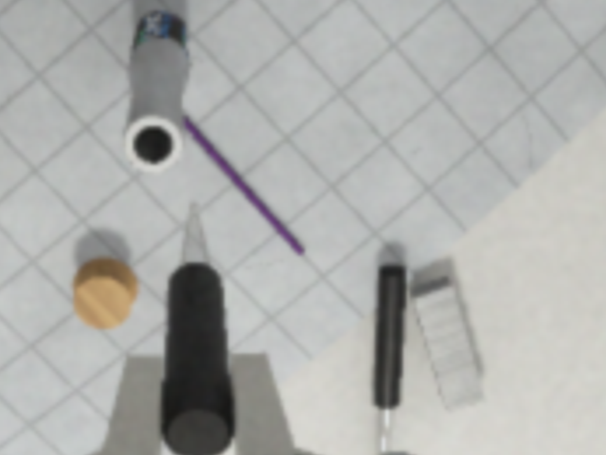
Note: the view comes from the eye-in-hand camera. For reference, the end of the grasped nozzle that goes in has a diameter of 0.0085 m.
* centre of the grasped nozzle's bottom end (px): [193, 204]
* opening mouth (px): [153, 144]
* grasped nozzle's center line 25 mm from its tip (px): [194, 240]
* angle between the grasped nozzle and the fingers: 0°
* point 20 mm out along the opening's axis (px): [151, 169]
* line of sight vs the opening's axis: 16°
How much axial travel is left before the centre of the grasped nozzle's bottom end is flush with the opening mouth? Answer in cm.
Unclear from this far: about 0.00 to 1.40 cm. A closer look would help.
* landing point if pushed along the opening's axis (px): [193, 204]
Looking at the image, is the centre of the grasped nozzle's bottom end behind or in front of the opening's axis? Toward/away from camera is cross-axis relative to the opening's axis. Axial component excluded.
behind
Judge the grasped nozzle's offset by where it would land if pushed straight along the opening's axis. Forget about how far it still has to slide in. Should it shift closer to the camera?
Yes
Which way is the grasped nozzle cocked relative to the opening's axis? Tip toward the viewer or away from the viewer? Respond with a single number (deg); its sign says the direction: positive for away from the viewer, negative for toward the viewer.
0
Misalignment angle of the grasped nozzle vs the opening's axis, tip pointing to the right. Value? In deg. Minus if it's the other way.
0
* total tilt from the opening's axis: 0°
